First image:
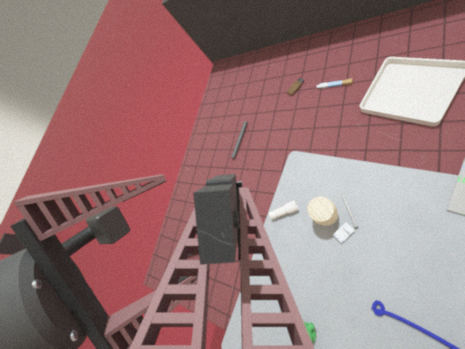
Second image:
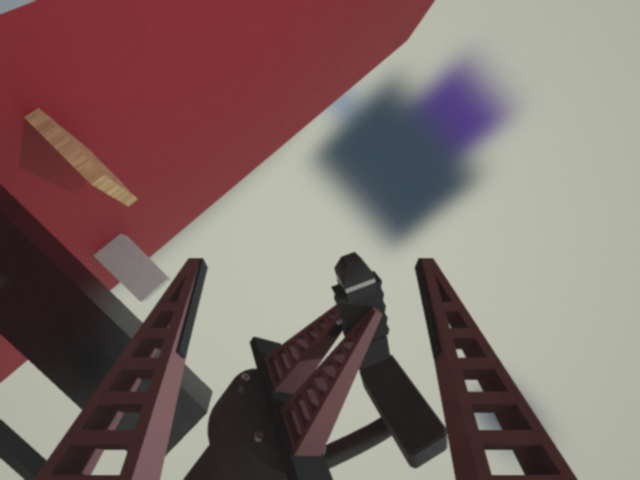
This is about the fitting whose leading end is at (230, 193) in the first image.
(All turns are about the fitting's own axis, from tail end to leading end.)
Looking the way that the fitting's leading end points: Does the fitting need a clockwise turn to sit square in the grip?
Yes
